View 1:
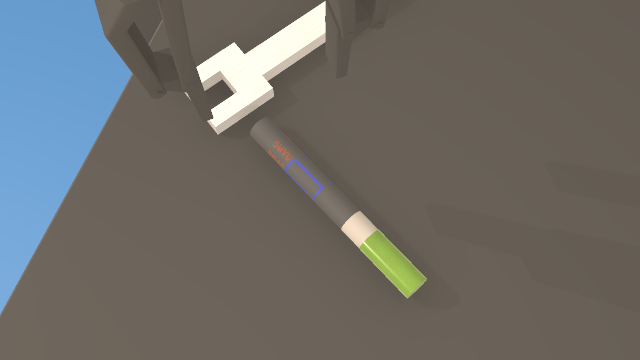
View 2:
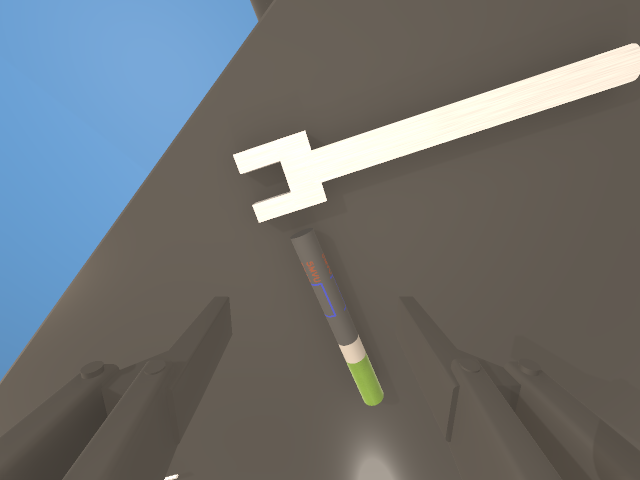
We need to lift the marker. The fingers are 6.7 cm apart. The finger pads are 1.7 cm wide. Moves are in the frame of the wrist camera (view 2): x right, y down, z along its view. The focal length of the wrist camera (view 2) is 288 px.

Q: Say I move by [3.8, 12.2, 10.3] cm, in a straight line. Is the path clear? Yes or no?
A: Yes

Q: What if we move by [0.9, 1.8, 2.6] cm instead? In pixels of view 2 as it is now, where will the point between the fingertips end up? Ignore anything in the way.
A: [334, 338]

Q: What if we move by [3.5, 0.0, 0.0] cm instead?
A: [401, 316]

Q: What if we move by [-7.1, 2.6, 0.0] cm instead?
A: [139, 381]

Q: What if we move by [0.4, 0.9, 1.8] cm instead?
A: [323, 325]

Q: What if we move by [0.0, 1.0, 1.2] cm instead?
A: [314, 331]

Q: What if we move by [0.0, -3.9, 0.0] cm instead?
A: [314, 219]

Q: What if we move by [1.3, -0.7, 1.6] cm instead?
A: [343, 292]

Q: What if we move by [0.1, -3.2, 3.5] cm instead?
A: [318, 237]
